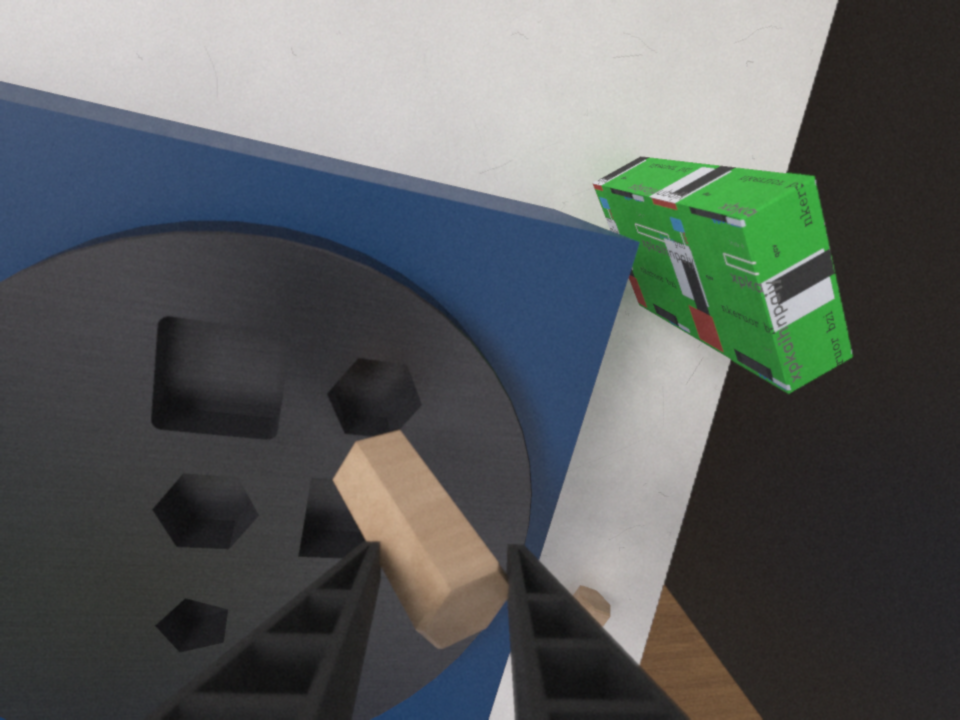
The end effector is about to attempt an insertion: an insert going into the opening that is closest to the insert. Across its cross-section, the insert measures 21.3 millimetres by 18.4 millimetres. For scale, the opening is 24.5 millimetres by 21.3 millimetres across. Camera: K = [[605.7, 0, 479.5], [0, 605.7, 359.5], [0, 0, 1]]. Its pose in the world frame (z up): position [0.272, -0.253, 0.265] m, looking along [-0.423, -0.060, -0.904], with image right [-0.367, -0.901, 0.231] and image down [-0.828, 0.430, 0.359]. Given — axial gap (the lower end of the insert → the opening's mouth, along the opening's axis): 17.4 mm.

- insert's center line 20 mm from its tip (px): (413, 522)
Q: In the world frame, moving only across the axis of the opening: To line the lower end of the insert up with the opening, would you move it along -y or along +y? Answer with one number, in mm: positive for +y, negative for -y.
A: -4.9
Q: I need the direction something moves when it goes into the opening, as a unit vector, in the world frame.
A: [0.00, 0.00, -1.00]
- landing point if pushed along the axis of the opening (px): (370, 430)
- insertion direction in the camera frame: [-0.23, -0.36, 0.90]
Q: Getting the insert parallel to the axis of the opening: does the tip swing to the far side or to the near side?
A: far side
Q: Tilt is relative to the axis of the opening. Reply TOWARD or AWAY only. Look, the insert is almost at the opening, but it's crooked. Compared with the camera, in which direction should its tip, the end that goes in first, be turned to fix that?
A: AWAY
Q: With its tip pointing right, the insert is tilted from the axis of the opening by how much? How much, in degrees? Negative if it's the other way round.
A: -17
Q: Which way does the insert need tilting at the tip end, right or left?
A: Right
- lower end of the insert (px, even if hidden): (375, 464)
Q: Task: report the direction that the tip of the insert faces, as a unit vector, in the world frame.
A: [0.30, 0.21, -0.93]
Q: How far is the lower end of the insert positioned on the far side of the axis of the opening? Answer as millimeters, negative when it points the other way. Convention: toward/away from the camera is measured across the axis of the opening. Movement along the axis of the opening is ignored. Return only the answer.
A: 8.5
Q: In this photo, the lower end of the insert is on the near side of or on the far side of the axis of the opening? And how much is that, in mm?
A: far side, 8.5 mm
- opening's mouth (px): (375, 399)
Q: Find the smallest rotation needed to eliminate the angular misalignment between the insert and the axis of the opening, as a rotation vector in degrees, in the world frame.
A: [-13, 18, 0]
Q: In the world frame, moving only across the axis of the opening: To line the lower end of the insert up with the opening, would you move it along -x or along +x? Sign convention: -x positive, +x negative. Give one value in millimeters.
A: -7.3
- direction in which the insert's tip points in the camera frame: [-0.52, -0.49, 0.70]
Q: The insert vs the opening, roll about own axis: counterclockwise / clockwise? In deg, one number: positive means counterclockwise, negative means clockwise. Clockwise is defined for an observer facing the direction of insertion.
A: 11
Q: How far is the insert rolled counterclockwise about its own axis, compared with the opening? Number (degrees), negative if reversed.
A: 11
